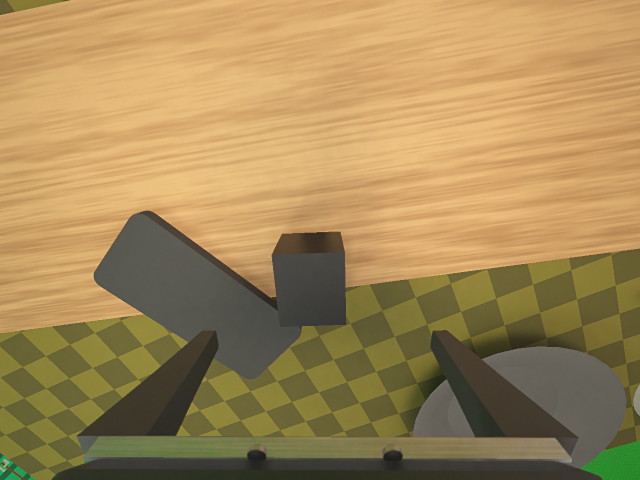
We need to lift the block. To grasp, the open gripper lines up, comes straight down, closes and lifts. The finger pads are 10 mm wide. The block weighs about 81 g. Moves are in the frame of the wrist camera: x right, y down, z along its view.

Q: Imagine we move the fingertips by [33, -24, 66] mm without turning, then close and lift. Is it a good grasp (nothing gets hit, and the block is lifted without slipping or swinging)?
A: No
